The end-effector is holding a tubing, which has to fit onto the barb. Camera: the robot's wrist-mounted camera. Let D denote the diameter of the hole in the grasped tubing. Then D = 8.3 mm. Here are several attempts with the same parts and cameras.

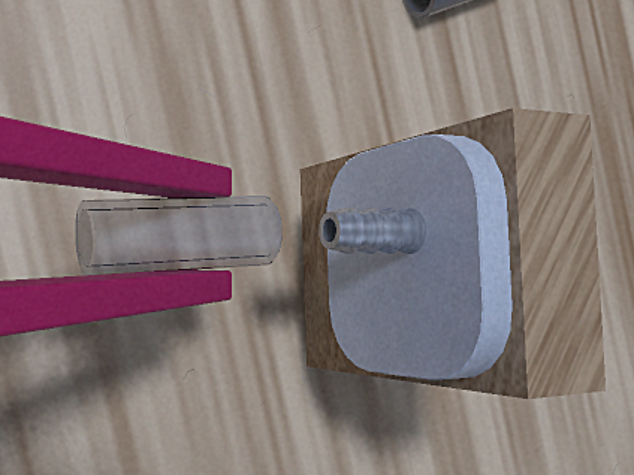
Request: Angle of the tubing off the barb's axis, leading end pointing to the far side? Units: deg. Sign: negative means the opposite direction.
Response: -1.2
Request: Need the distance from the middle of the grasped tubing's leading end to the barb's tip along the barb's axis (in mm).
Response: 12.2 mm

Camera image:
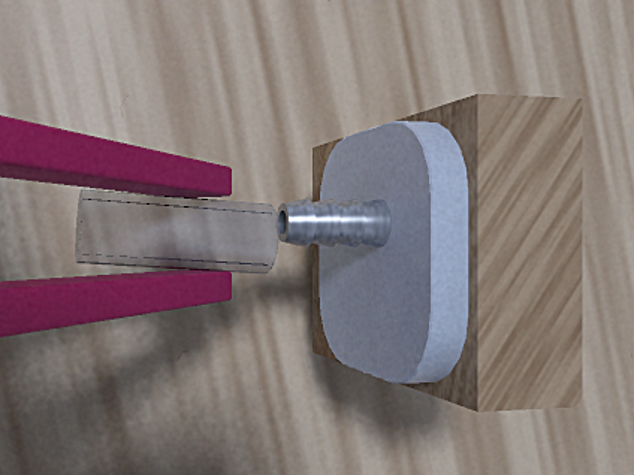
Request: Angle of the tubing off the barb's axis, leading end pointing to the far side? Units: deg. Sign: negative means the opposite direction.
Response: -0.3
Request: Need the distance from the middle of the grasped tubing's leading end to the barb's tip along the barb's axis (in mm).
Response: 2.8 mm

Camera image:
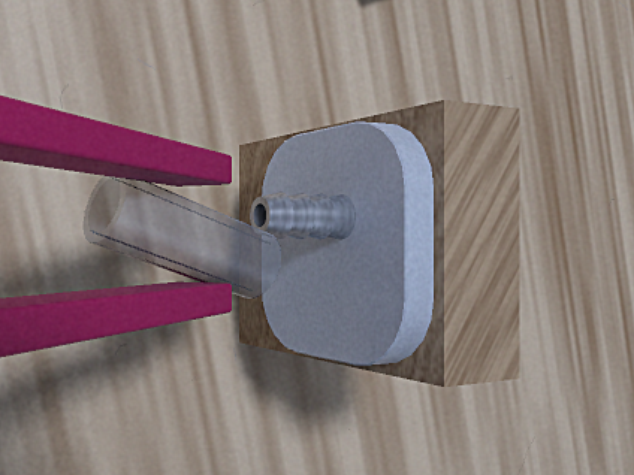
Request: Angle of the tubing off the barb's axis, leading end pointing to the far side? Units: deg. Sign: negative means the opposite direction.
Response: 7.2
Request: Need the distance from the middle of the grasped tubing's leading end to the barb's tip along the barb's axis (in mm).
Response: 1.9 mm

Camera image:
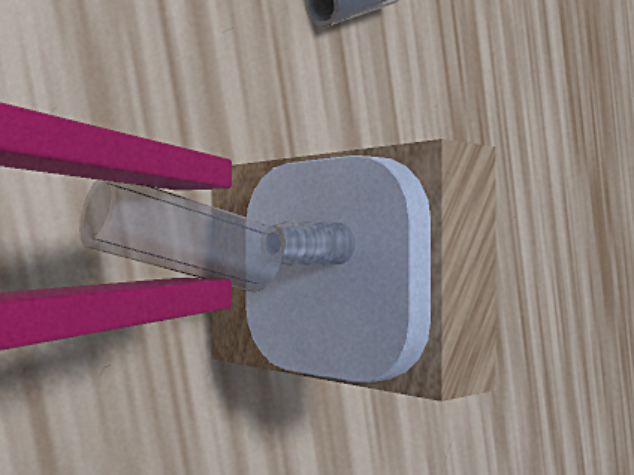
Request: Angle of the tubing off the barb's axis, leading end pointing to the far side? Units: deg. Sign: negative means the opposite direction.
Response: -6.8
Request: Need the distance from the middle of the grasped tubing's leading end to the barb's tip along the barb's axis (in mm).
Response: 8.4 mm

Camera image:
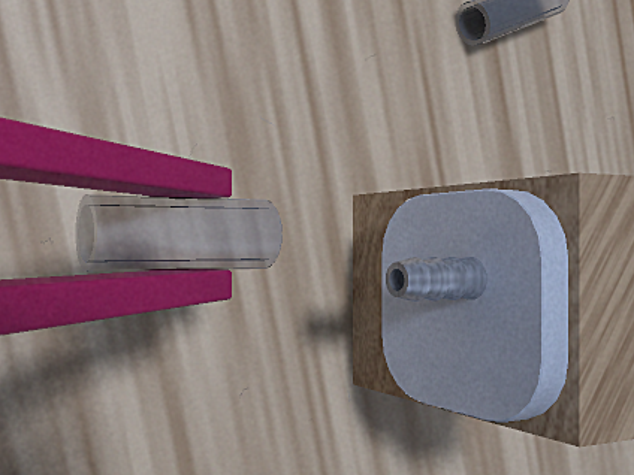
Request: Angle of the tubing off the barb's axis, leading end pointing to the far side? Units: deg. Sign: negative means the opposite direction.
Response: 0.0
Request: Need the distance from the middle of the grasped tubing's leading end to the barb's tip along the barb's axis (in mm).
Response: 27.2 mm

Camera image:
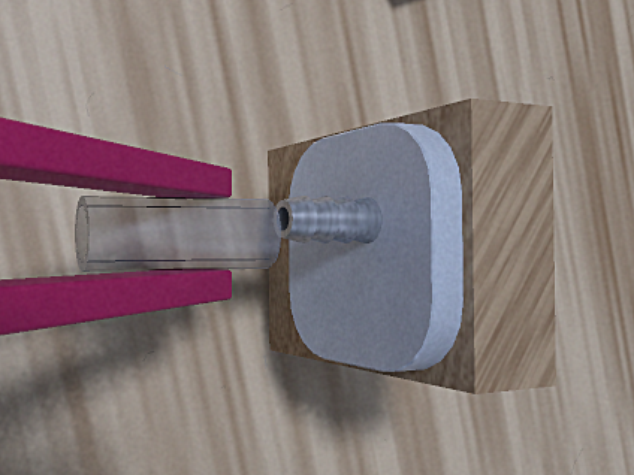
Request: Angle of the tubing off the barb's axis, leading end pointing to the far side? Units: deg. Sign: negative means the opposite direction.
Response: -5.2
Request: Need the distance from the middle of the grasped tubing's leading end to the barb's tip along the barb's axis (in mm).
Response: 4.2 mm
